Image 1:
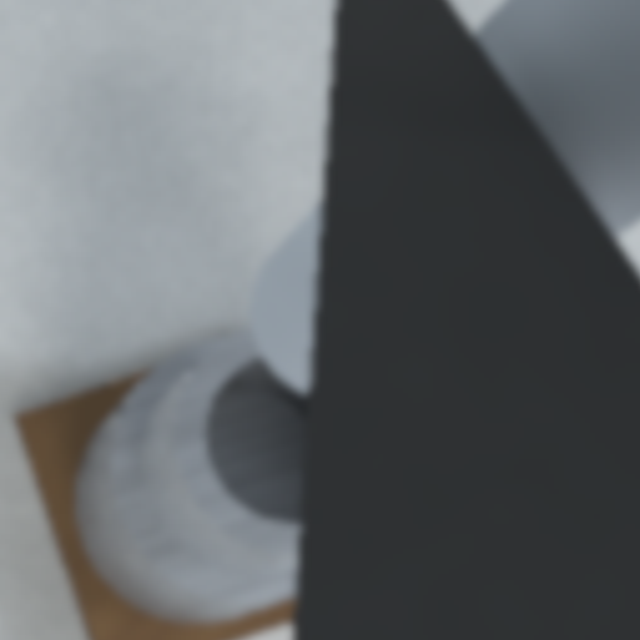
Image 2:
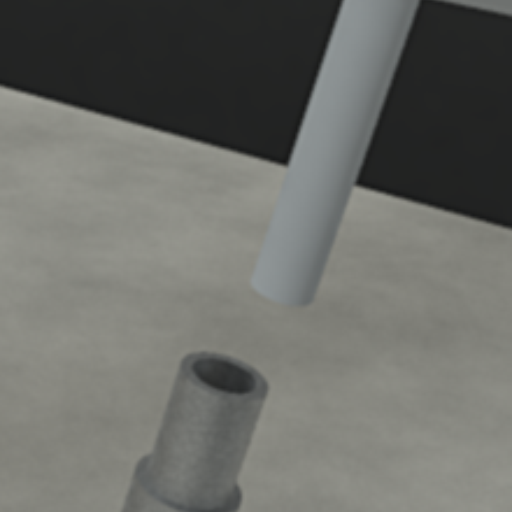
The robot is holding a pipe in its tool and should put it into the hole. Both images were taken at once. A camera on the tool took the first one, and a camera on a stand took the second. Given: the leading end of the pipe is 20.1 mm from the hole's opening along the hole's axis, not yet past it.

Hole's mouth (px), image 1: (290, 436)
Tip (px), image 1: (337, 313)
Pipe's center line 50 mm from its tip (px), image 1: (519, 158)
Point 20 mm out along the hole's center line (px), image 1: (341, 402)
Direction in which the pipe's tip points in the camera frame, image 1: [0.00, 0.24, 0.97]
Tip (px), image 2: (282, 289)
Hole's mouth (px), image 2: (224, 375)
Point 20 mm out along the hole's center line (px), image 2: (258, 274)
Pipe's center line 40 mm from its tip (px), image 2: (359, 65)
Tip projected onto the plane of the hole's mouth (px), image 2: (247, 392)
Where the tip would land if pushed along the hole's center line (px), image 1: (287, 355)
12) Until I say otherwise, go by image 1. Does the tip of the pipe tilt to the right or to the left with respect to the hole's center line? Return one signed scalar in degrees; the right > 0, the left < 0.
0
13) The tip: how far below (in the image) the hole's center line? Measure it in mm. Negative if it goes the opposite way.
-5.5
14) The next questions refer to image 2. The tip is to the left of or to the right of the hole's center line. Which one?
Right
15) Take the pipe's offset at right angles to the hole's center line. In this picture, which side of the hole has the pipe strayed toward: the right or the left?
It has strayed toward the right.
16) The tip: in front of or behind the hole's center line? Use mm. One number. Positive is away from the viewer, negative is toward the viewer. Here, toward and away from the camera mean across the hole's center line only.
-3.1
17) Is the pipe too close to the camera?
Yes.
